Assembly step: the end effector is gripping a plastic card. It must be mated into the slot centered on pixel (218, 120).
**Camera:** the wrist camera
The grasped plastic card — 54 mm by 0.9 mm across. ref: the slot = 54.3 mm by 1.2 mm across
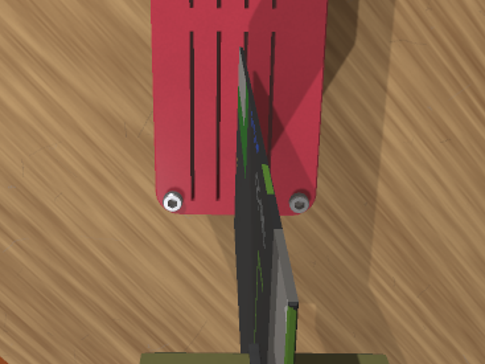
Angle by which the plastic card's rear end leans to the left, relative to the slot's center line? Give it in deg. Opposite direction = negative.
-1
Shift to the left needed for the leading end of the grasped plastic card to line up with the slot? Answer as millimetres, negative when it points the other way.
6
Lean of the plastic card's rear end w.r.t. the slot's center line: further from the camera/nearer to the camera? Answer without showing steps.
nearer
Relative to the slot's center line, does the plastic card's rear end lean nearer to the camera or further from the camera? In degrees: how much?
nearer, 2°
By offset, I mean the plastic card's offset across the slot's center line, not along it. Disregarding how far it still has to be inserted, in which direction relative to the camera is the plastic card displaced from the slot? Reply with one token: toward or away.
away
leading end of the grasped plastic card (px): (238, 138)
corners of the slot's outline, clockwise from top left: (216, 34), (221, 34), (219, 198), (215, 198)
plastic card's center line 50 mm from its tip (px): (250, 268)
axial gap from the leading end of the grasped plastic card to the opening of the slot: 6 mm
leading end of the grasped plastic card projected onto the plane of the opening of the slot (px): (237, 128)
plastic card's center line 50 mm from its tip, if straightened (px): (243, 277)
